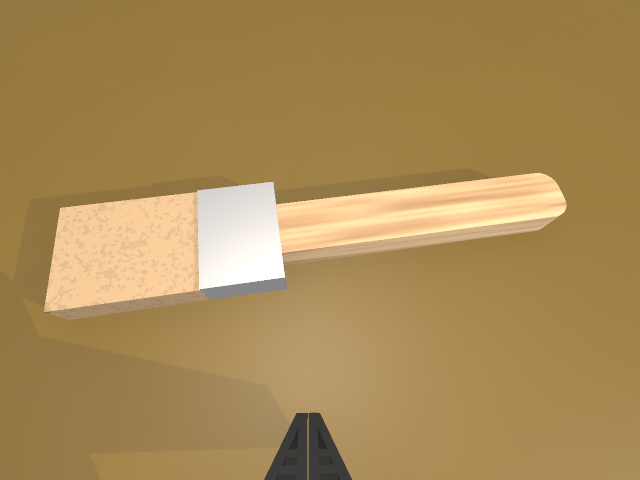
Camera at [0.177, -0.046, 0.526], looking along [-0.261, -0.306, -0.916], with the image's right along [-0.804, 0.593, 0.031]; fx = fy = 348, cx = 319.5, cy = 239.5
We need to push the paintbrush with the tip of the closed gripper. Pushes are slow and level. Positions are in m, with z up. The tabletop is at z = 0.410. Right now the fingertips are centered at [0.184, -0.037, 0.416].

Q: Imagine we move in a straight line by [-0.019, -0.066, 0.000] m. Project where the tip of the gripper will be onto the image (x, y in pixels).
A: [242, 224]

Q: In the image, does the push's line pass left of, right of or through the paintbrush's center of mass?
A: Left of it

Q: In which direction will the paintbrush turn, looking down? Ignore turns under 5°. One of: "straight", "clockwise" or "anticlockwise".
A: clockwise

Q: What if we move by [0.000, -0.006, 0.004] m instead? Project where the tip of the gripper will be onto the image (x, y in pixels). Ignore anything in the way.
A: [294, 415]

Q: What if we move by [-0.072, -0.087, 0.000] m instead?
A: [327, 120]
